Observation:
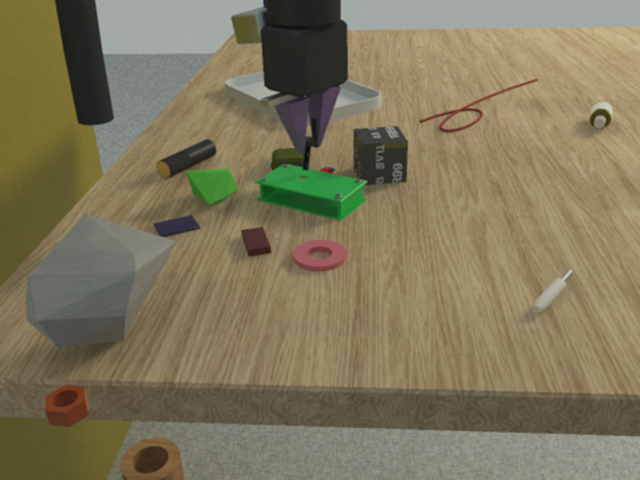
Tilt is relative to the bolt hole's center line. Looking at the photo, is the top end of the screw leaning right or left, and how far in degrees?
Right, 7°

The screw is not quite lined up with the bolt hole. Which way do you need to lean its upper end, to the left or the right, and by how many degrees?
To the left, 7°

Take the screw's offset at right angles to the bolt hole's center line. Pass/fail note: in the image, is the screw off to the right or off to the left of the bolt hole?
Off to the right

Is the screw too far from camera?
Yes

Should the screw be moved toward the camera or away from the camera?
toward the camera

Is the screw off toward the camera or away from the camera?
away from the camera
